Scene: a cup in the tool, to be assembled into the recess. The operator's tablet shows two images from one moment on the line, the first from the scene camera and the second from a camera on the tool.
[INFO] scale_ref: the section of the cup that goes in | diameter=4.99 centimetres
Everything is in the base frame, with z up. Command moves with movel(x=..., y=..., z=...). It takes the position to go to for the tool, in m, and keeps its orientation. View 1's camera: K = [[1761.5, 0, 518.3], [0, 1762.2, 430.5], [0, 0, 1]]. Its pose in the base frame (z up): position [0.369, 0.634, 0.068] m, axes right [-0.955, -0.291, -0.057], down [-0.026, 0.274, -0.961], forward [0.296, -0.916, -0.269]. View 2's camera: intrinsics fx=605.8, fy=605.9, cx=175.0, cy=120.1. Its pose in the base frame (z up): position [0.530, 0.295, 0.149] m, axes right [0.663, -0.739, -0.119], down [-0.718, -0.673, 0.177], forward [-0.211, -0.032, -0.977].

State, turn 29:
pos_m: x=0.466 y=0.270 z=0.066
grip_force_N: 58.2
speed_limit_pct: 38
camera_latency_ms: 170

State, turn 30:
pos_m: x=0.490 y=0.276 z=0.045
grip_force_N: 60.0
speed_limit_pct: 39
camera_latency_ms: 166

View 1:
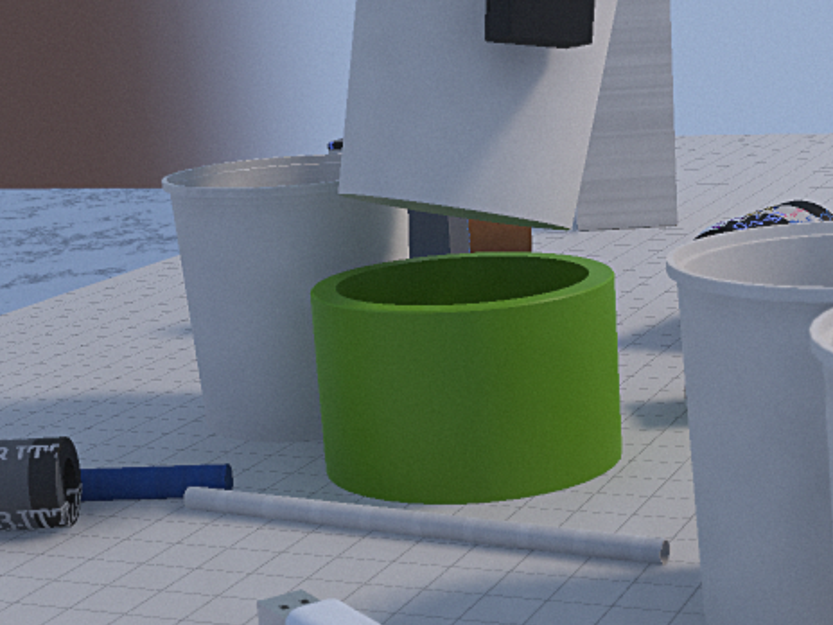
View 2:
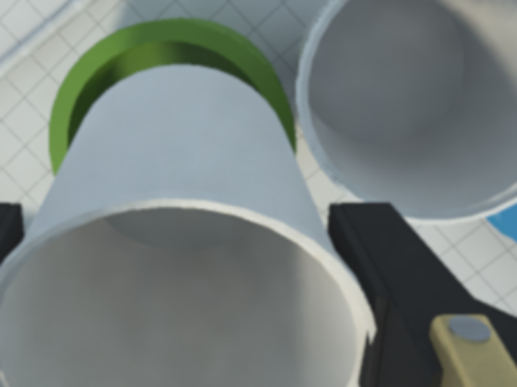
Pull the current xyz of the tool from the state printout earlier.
x=0.490 y=0.276 z=0.045

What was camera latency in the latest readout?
166 ms
